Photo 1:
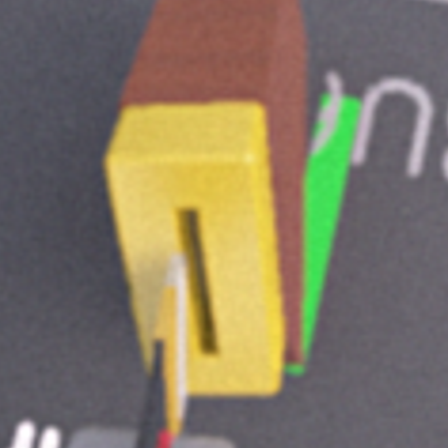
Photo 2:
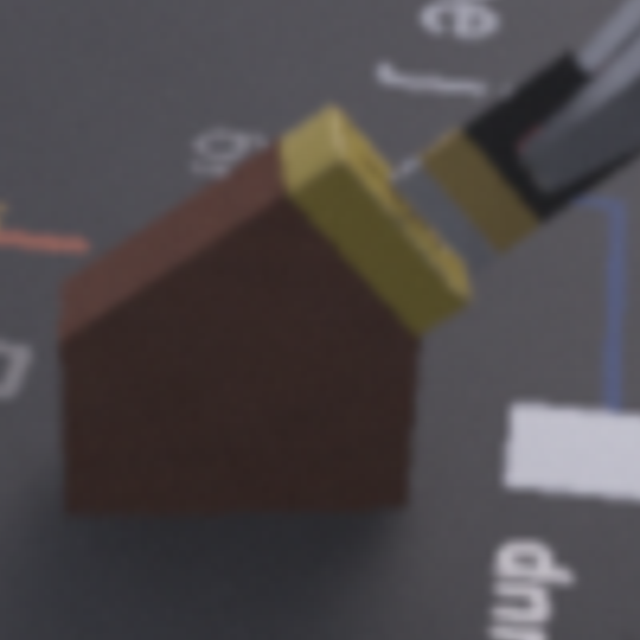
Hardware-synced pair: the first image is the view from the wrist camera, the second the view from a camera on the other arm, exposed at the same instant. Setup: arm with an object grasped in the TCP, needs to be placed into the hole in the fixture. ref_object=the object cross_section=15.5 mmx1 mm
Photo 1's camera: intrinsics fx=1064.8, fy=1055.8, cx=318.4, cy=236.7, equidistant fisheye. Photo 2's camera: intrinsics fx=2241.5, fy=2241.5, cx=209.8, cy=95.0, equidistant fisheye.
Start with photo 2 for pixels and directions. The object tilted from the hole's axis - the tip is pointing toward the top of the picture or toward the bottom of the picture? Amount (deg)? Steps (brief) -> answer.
Tip at (431, 227)
10 mm back along its center line: (501, 177)
If it were straight, that would be at (504, 180)
The difference has a component of 4.1 px toward the top of the picture
At about 8.87 px/mm, that's 4.1 / 8.87 = 0.5 mm
Its back end leans asin(0.5 / 10) = 3° that way, so its tip points toward the bottom of the picture
Answer: 3 deg down
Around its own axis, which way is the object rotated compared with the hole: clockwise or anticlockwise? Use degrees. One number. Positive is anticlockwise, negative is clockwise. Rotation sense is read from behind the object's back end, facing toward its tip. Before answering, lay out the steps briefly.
Across its tip, its midline runs from (389, 180) to (472, 273)
Matched to the hole, that would run from (390, 184) to (471, 269)
So it's rolled about 7° clockwise
Answer: -7
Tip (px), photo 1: (178, 328)
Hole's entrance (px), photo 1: (197, 288)
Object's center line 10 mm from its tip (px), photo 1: (163, 414)
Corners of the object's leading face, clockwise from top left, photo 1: (171, 254), (184, 254), (185, 394), (173, 393)
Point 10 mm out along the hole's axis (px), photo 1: (181, 377)
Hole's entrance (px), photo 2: (404, 205)
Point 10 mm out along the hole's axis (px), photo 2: (476, 158)
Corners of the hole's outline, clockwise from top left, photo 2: (362, 154), (443, 246), (444, 254), (364, 161)
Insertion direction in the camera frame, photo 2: [-0.79, 0.54, 0.28]
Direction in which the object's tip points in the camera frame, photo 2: [-0.77, 0.58, 0.28]
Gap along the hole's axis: 1.2 mm
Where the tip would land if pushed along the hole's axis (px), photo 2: (422, 232)
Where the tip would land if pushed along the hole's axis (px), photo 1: (180, 318)
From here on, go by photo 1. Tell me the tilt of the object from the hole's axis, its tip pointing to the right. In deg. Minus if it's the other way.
0
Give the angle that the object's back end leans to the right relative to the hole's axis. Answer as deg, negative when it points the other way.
0
